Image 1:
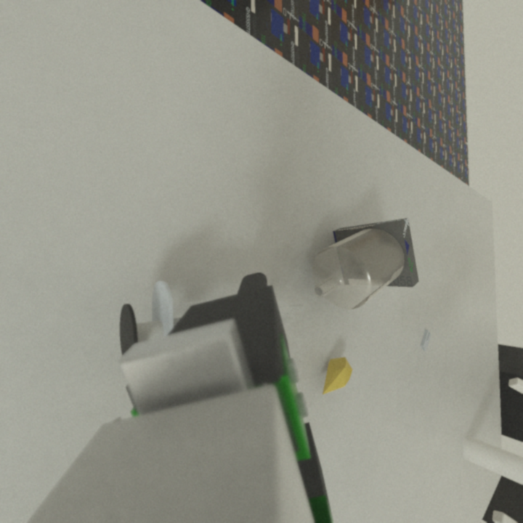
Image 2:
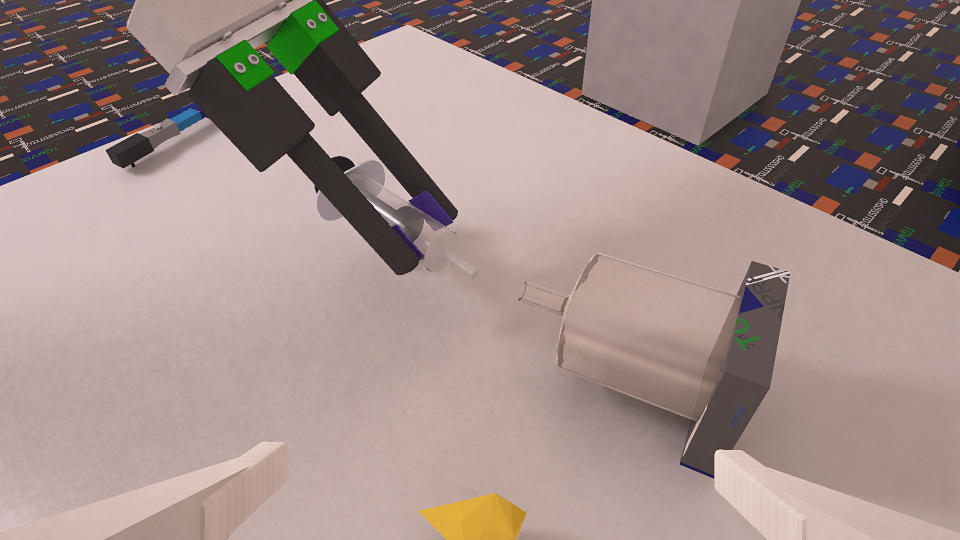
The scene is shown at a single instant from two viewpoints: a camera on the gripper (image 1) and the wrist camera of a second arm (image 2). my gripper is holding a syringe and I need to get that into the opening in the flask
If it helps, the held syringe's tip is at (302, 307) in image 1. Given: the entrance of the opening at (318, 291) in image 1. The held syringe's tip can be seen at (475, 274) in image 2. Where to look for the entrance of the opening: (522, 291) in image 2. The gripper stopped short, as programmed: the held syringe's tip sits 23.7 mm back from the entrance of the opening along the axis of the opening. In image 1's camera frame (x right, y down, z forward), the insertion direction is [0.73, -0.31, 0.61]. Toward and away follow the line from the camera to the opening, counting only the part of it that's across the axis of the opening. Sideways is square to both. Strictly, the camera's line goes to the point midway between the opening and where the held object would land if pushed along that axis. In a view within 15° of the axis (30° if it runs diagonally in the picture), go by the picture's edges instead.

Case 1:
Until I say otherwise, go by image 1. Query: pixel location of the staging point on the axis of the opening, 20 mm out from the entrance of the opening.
(302, 301)
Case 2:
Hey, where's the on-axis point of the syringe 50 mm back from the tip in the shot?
(244, 316)
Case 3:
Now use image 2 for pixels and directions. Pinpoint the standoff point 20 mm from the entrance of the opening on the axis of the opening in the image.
(484, 277)
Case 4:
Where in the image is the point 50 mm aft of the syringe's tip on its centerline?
(407, 228)
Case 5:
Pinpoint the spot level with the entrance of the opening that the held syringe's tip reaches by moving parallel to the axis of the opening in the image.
(520, 290)
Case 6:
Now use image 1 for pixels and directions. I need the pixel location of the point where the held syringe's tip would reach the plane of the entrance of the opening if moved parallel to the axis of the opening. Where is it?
(322, 294)
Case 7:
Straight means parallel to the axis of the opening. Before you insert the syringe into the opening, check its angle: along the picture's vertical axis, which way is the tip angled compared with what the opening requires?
Down
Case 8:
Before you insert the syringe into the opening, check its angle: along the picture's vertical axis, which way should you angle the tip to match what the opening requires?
Up
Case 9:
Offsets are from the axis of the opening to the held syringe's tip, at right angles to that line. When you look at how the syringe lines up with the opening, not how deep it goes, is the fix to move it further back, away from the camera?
Yes
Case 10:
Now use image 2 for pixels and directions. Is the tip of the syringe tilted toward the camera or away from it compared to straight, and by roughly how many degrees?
Toward the camera, 12.3°
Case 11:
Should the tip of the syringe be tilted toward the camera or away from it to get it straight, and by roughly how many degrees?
Away from the camera, 12.3°
